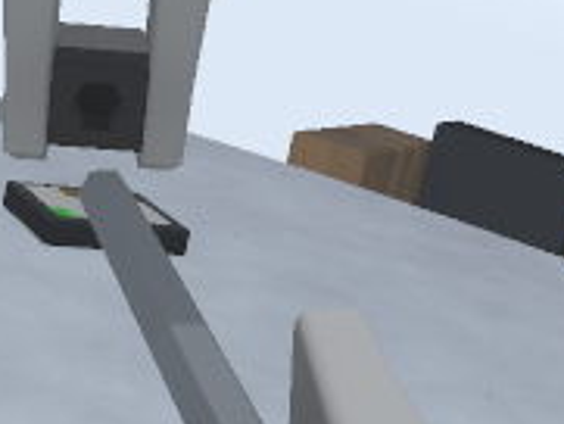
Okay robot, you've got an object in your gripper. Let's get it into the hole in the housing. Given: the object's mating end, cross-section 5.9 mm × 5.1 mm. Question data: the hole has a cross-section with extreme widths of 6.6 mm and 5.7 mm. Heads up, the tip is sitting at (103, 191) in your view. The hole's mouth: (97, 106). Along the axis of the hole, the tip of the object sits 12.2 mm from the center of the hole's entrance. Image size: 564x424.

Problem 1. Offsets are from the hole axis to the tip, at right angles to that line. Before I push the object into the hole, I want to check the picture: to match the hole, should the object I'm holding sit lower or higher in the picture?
higher
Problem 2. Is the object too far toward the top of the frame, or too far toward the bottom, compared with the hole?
Too far toward the bottom
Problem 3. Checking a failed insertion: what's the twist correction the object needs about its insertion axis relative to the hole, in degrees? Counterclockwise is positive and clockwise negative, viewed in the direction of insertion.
-6°
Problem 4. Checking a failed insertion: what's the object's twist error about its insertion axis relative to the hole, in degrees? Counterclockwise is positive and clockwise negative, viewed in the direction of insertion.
6°
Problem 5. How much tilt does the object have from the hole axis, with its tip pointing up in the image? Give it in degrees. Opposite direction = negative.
2
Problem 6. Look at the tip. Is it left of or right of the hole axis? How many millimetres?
0.7 mm right
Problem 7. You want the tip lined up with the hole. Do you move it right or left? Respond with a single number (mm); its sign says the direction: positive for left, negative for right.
0.7
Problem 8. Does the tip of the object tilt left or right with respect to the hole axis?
left
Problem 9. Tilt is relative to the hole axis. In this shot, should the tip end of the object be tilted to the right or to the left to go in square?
It should be tilted to the right.
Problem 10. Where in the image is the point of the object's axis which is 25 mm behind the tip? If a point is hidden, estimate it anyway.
(148, 278)
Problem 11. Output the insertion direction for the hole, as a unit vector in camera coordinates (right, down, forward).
[0.00, -0.46, 0.89]
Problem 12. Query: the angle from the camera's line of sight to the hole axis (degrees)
14
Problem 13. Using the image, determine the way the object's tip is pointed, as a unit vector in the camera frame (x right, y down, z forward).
[-0.17, -0.49, 0.85]
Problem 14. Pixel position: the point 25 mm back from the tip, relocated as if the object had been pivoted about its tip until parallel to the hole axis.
(102, 271)
